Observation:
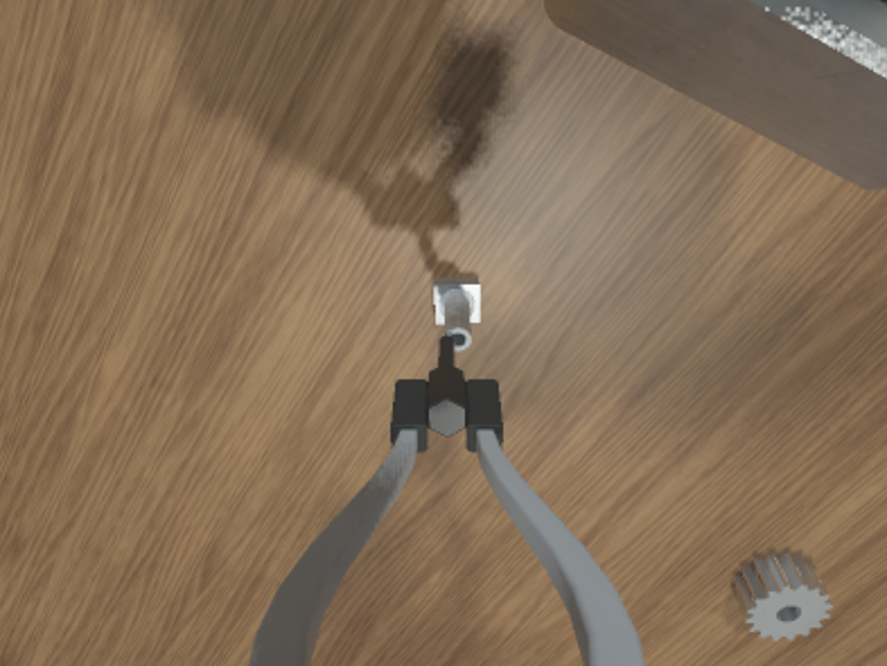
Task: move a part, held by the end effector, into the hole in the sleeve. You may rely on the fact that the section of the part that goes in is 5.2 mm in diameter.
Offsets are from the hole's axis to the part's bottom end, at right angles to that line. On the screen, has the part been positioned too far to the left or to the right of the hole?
It has been positioned too far to the left.
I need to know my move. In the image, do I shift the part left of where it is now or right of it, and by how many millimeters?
Right of it, 3.9 mm
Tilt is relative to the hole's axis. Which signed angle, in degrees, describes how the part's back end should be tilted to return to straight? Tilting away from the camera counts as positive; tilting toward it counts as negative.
+12°
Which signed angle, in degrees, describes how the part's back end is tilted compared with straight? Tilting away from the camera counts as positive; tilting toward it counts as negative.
-12°
